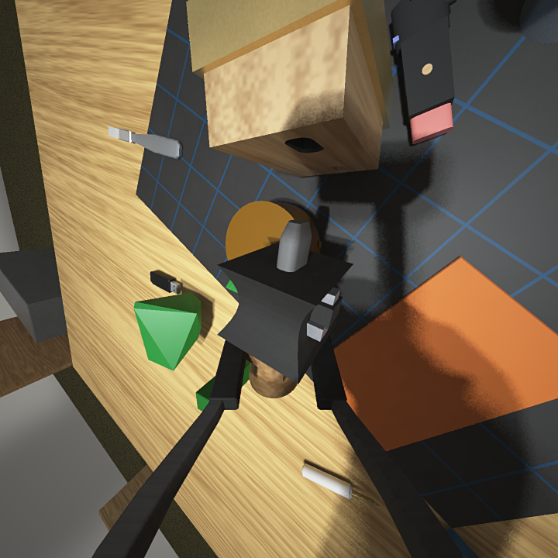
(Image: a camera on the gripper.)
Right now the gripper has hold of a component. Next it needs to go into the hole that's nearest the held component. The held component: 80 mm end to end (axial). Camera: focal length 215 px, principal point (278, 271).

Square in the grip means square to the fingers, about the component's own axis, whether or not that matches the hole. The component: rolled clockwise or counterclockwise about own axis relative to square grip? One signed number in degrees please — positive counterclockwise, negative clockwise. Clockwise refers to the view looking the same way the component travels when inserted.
31.6
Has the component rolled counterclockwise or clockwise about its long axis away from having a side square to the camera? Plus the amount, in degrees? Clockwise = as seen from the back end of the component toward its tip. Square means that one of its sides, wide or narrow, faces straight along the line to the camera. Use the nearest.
24.7 degrees counterclockwise
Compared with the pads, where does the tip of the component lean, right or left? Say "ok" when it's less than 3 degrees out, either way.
right
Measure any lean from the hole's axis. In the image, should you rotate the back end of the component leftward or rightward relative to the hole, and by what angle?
Rightward, 8.2°
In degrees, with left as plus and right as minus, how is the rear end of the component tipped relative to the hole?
+8.2°
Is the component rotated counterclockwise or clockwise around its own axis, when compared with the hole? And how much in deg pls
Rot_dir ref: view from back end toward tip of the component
0.7 degrees counterclockwise
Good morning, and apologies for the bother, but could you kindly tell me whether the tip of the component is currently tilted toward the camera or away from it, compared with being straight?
Toward
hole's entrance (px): (305, 146)
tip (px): (299, 221)
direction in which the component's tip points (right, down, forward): [0.12, -0.90, -0.42]
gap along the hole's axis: 26 mm
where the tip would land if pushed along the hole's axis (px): (300, 143)
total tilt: 12.2 degrees
